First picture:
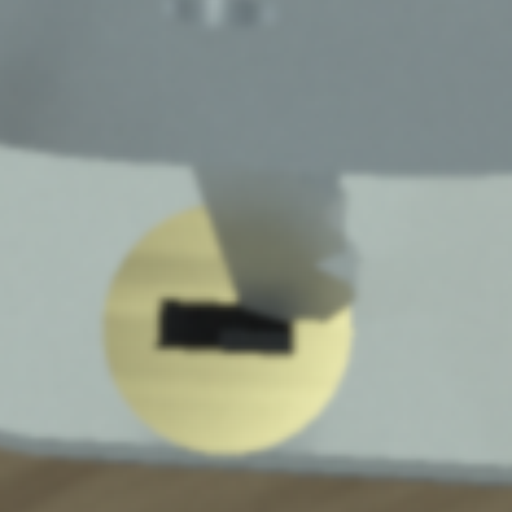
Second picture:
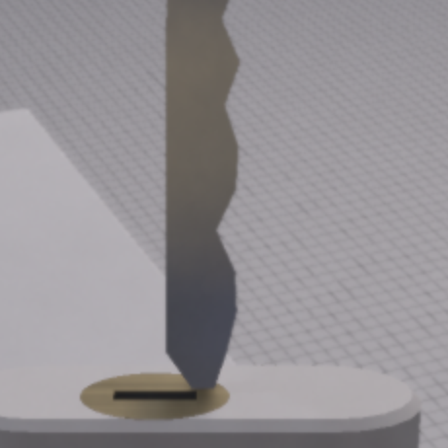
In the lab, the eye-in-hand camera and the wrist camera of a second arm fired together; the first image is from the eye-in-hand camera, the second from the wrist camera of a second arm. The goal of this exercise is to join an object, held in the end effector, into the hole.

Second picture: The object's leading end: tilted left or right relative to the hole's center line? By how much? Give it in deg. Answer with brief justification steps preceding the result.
Leading end at (202, 386)
20 mm back along its center line: (204, 138)
If it were straight, that would be at (203, 141)
The difference has a component of 1.4 px right
At about 12.7 px/mm, that's 1.4 / 12.7 = 0.1 mm
Its tail end leans asin(0.1 / 20) = 0° that way
Final answer: 0°
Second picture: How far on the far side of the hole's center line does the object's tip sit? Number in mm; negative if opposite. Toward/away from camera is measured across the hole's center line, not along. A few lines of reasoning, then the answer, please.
Leading end at (202, 386), hole at (154, 395)
Gap along the axis ≈ 0.3 mm
Pushed straight in, it lands at (202, 390)
Its miss has a component of 5.3 px to the far side
Scale that way ≈ 3.79 px/mm
Offset = 5.3 / 3.79 = 1.4 mm
Final answer: 1.4
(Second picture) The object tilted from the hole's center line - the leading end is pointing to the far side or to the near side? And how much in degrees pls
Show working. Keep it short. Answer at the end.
If it were straight, the object would be seen about 72° from end-on
It's seen about 81° from end-on
Its tail end leans 81 - 72 = 9° to the far side, so its leading end points to the near side
Final answer: 9° to the near side
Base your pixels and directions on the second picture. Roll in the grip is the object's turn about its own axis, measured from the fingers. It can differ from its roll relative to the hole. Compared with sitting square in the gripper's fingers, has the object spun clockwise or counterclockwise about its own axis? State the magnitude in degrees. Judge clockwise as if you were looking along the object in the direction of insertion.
5° clockwise
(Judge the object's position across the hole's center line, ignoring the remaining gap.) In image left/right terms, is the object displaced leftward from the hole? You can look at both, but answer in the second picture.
No
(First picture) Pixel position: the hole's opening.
(226, 327)
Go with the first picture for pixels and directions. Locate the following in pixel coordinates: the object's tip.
(308, 302)
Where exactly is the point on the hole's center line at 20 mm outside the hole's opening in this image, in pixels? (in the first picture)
(184, 304)
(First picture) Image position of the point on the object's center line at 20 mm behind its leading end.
(283, 205)
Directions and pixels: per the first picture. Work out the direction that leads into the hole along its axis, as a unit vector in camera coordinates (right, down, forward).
[0.05, 0.15, 0.99]
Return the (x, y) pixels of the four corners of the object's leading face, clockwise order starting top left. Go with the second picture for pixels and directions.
(191, 384), (213, 385), (214, 388), (191, 388)
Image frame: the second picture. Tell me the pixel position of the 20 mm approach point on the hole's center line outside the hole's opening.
(153, 148)
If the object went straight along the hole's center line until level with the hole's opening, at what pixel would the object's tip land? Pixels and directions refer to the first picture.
(308, 302)
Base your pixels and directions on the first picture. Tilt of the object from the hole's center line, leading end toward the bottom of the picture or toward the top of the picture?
Down
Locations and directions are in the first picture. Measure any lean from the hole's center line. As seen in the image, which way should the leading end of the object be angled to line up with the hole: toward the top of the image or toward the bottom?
top
